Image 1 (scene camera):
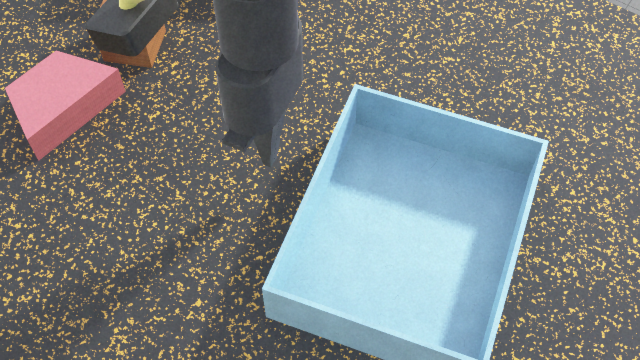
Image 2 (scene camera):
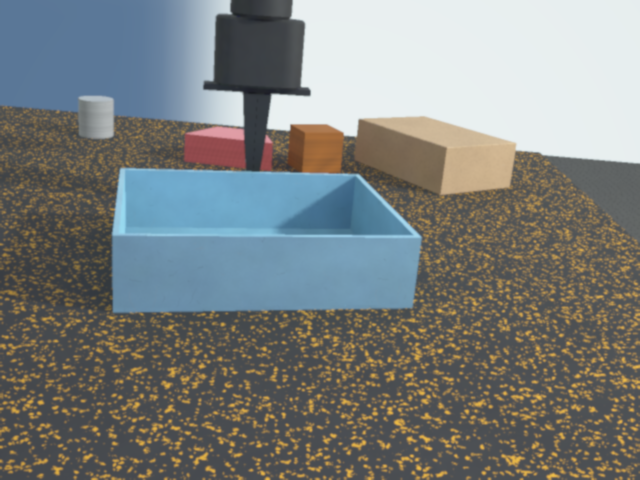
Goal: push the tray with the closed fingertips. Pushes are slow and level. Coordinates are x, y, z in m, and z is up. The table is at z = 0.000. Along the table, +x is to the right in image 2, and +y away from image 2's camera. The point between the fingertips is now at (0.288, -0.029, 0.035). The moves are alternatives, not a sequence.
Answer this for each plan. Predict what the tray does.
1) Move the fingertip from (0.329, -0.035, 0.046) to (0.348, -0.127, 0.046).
It slides, and turns clockwise by about 20° (seen from above).
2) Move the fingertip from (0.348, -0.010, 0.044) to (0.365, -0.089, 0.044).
It slides, and turns clockwise by about 10° (seen from above).
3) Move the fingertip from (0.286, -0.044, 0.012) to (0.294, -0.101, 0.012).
It slides along with almost no turn.
